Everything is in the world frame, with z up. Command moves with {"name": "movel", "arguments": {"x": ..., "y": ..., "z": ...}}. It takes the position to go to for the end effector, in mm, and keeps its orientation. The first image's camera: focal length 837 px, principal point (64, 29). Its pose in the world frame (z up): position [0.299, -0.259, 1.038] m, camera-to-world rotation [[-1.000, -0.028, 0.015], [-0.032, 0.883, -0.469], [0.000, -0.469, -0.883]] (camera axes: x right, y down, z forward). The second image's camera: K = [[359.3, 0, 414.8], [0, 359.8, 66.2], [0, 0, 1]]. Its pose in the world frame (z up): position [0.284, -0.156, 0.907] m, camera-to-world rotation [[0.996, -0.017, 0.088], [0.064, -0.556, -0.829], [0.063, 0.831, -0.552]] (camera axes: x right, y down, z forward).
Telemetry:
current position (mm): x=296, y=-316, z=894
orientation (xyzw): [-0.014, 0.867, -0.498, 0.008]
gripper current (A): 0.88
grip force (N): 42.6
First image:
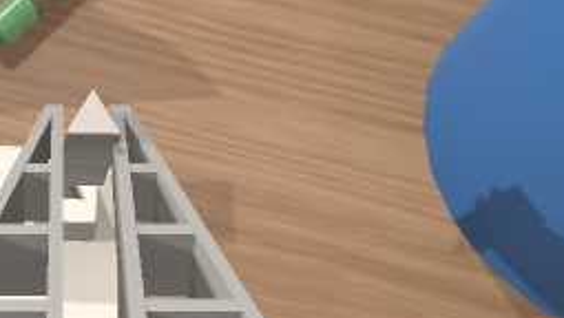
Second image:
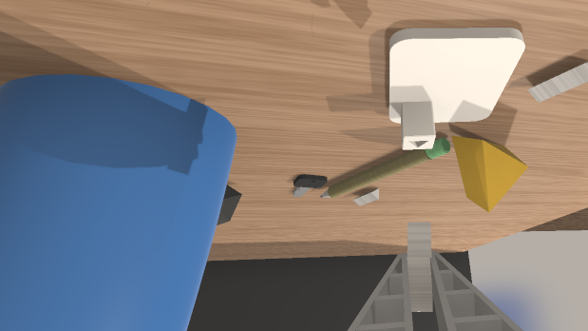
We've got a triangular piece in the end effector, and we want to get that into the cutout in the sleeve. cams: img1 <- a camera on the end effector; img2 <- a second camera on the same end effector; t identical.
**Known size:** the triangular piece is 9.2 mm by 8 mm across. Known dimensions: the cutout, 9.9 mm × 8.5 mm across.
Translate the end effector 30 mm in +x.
{"name": "movel", "arguments": {"x": 326, "y": -316, "z": 894}}
